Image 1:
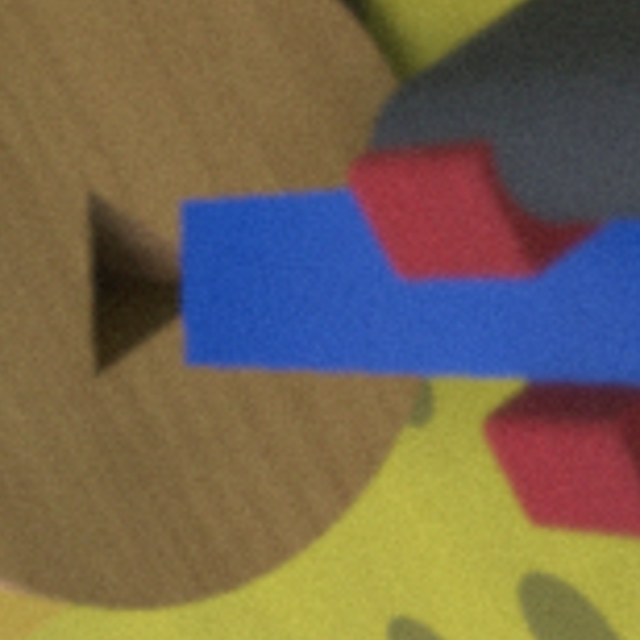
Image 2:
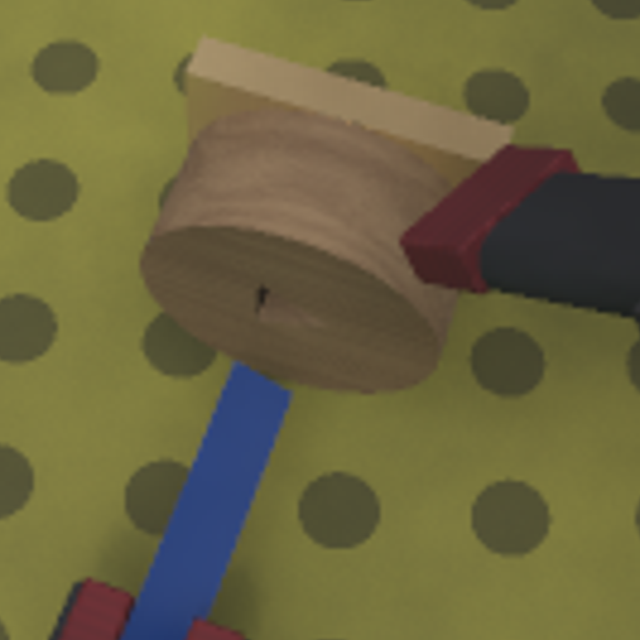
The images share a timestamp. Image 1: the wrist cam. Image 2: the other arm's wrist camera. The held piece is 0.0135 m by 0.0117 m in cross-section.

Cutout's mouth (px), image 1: (139, 282)
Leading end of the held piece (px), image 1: (224, 281)
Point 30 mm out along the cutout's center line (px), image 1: (313, 278)
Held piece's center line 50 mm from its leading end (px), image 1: (581, 276)
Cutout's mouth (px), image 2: (280, 310)
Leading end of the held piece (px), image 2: (253, 380)
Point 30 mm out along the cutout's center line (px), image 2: (227, 447)
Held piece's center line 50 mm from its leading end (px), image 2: (156, 623)
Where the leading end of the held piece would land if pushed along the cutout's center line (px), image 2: (280, 310)
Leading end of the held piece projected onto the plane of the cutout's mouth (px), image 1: (137, 283)

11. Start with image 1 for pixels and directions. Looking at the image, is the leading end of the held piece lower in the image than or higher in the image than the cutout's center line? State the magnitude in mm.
Lower, 0.1 mm
